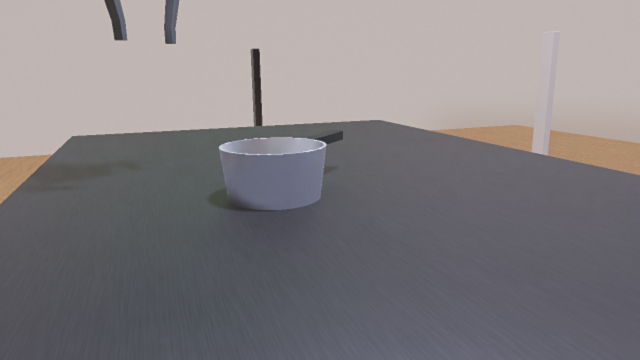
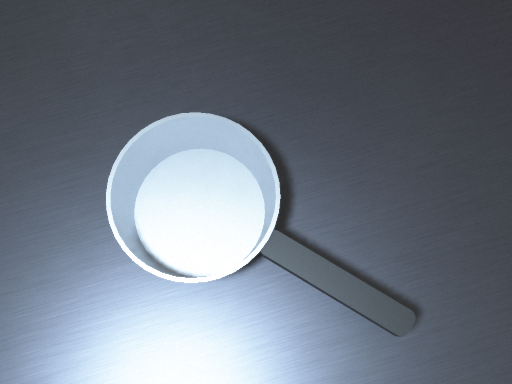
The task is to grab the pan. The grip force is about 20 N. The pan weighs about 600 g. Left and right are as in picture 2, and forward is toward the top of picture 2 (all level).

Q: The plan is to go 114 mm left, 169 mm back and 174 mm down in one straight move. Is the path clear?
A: No
